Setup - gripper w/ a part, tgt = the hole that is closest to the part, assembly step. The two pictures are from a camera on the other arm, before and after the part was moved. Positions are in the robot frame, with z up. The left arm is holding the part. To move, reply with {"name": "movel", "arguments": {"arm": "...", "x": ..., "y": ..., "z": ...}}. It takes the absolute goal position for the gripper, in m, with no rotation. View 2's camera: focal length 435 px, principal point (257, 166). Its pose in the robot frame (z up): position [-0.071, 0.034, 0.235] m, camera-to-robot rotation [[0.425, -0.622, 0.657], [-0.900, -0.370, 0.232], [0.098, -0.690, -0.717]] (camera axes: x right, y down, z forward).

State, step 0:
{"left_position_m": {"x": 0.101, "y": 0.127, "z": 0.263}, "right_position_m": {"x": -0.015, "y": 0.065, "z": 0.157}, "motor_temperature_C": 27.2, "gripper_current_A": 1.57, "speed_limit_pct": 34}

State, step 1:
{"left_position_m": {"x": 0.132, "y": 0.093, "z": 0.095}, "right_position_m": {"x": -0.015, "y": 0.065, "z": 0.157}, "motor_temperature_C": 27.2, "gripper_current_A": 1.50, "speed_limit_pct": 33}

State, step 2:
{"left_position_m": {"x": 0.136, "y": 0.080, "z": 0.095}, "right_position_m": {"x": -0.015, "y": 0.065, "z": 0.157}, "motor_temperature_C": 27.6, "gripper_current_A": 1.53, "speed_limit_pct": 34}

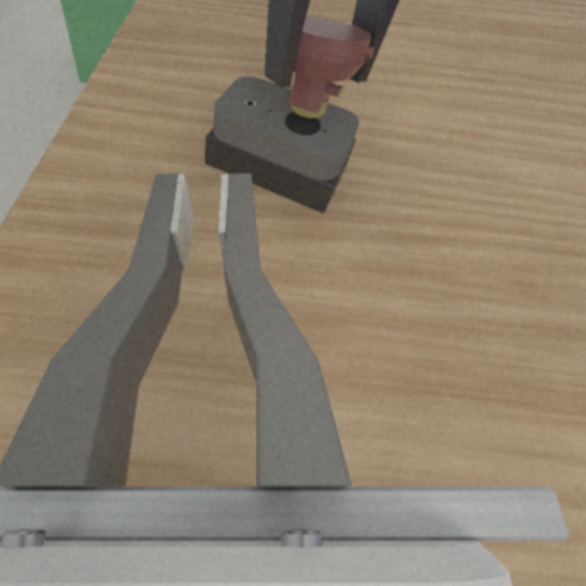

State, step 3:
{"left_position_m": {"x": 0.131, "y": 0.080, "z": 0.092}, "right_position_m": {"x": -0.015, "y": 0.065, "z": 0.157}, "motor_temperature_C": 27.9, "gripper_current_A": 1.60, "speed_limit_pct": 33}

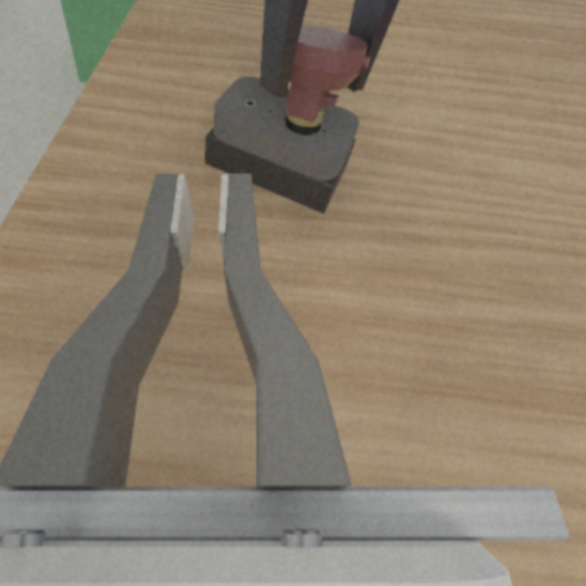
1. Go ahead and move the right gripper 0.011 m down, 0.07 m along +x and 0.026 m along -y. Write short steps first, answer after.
Now at {"x": -0.015, "y": 0.065, "z": 0.157}
Move by {"x": 0.070, "y": -0.026, "z": -0.011}
x: -0.015 + 0.070 = 0.055
y: 0.065 - 0.026 = 0.039
z: 0.157 - 0.011 = 0.146
Answer: {"name": "movel", "arguments": {"arm": "right", "x": 0.055, "y": 0.039, "z": 0.146}}
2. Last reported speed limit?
33%
